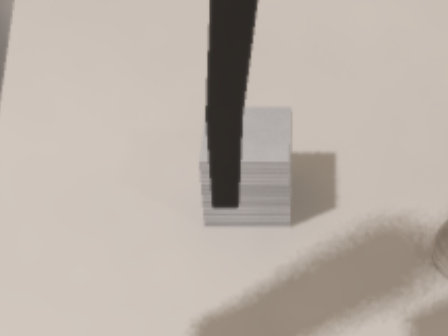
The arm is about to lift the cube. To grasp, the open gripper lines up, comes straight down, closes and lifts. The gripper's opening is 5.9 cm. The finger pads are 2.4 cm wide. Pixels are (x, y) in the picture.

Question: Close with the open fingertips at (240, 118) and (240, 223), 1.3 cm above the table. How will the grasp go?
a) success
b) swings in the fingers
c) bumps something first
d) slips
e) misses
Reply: a
